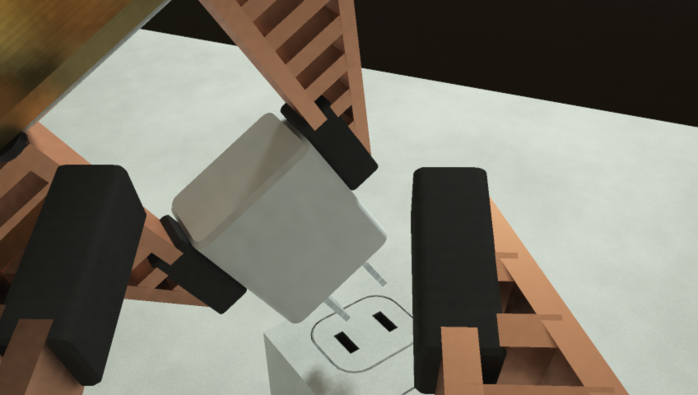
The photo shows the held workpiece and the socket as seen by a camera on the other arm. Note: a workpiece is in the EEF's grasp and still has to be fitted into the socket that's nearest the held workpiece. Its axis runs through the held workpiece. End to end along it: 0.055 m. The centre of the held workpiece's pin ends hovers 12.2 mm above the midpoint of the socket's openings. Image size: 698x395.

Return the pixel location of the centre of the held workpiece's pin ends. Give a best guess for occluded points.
(360, 295)
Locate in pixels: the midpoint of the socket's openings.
(365, 331)
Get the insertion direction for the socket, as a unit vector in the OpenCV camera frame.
[0.01, 0.82, 0.57]
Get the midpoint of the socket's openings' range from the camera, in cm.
18.5 cm
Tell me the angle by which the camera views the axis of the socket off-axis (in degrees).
44°
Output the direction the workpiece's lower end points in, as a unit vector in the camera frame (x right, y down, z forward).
[0.47, 0.54, 0.70]
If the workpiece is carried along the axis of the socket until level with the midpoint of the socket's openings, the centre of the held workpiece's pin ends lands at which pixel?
(361, 329)
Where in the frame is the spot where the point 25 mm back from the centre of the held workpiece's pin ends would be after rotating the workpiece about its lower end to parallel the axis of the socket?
(360, 217)
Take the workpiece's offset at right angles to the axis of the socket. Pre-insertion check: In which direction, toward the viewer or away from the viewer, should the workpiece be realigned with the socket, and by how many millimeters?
Toward the viewer, 0.9 mm
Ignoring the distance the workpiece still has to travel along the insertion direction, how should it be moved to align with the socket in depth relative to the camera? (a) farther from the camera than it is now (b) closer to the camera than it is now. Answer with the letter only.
b
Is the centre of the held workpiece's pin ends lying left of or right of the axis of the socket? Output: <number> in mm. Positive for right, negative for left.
-1.3
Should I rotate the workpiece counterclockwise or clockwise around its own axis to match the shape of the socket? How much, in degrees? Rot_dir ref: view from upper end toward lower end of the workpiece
Counterclockwise, 6°
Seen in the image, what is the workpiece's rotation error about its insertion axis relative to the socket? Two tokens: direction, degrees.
clockwise 6
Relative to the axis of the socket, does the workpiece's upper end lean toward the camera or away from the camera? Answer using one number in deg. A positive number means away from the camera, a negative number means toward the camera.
-18
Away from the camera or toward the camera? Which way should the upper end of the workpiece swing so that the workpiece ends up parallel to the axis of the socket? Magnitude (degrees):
Away, 18°
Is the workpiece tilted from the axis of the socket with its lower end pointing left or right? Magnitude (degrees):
Right, 27°
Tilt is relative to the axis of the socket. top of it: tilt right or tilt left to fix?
right
